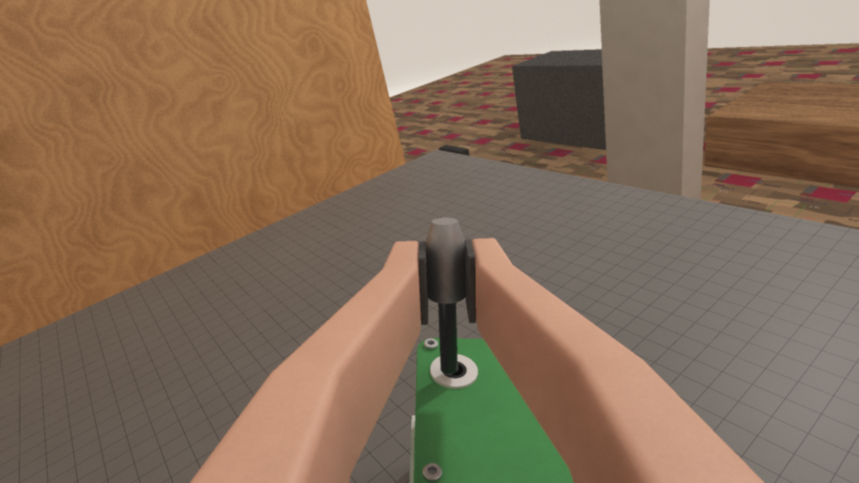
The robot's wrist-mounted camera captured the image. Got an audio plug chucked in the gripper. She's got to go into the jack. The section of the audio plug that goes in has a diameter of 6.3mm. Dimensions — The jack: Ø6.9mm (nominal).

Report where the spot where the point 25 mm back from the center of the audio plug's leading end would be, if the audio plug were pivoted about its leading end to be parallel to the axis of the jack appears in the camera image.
(452, 315)

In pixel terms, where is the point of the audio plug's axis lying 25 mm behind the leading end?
(447, 308)

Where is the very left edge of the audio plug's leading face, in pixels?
(443, 371)

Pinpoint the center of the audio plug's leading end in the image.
(449, 371)

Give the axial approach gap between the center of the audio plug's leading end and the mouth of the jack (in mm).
2.5 mm

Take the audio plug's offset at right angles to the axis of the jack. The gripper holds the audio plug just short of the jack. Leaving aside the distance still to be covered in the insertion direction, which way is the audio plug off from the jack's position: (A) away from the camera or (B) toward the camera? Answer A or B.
B

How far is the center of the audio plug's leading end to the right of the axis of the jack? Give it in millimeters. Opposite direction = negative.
-1.7

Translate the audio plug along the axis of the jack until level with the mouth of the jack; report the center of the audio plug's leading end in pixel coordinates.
(448, 376)

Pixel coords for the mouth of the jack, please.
(454, 369)

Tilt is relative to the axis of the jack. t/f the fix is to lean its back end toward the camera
true

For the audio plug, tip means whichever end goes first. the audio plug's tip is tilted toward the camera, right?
yes

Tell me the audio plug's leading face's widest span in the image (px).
12 px

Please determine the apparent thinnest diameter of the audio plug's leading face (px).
7 px

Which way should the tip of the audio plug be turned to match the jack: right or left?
Left
